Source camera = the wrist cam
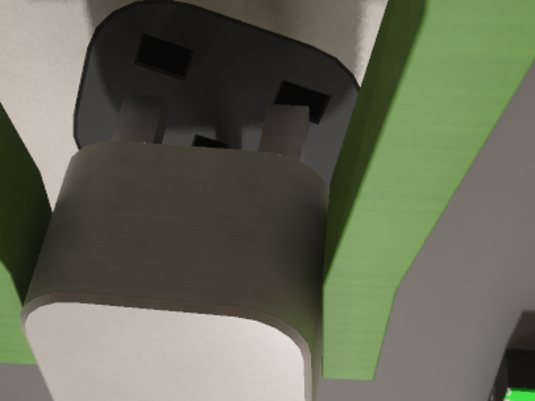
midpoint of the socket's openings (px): (216, 127)
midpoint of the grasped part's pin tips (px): (223, 153)
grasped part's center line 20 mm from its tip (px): (202, 249)
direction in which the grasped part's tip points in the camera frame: [0.13, -0.87, 0.48]
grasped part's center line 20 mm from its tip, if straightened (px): (210, 242)
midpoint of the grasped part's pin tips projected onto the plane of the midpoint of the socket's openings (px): (225, 140)
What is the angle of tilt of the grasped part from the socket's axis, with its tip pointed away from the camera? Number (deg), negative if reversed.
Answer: -6
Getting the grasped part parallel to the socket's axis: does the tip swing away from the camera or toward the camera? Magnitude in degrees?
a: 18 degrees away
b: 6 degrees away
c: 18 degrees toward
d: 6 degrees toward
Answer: b
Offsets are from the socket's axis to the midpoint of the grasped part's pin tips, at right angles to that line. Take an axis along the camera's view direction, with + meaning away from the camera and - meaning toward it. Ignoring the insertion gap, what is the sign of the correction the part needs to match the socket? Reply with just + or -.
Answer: -
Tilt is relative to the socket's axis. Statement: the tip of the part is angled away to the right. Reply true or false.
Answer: true
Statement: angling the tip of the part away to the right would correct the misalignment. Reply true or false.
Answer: false
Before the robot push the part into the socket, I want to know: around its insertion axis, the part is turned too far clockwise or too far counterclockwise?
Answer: Too far counterclockwise
